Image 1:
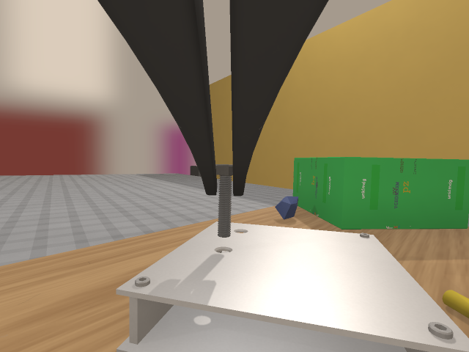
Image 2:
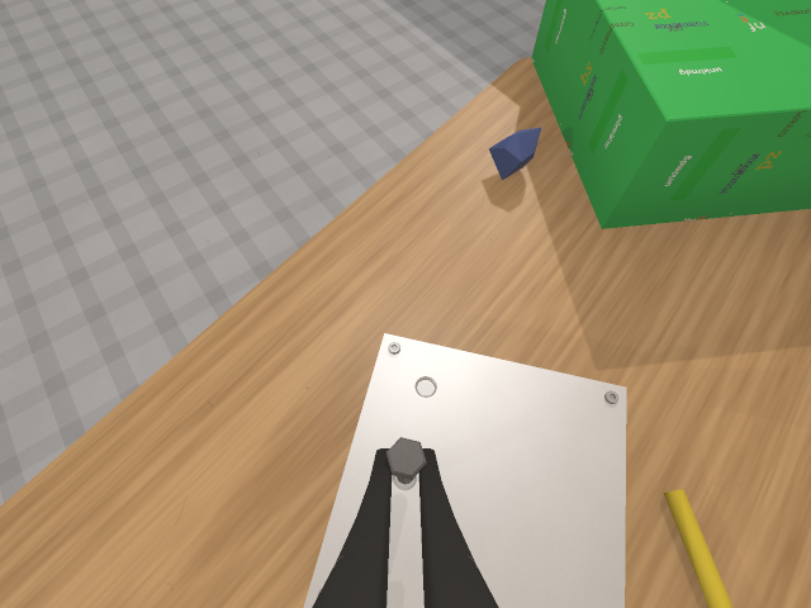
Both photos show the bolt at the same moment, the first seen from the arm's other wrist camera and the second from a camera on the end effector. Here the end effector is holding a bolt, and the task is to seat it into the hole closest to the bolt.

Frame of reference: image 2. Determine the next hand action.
It's lined up and straight, so slide it straight in.
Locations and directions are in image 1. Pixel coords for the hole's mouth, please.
[223, 249]
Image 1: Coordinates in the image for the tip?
[224, 235]
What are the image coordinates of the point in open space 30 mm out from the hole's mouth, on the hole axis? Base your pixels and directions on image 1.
[224, 182]
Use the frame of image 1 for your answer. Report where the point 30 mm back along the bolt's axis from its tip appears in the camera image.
[225, 168]
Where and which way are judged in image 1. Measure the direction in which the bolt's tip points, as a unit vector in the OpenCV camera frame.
[-0.03, 1.00, 0.06]
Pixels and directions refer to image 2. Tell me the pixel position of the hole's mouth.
[405, 477]
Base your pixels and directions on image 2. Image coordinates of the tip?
[405, 474]
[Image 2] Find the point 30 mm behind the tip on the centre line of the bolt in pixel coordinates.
[406, 457]
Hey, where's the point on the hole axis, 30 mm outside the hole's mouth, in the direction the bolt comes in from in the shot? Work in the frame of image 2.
[404, 462]
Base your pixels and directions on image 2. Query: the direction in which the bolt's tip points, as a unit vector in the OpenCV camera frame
[-0.01, 0.48, 0.88]
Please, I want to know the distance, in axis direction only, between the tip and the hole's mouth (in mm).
6.4 mm
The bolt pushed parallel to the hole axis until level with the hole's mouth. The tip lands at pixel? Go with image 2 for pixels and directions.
[405, 477]
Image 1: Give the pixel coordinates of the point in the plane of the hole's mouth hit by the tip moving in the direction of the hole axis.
[223, 249]
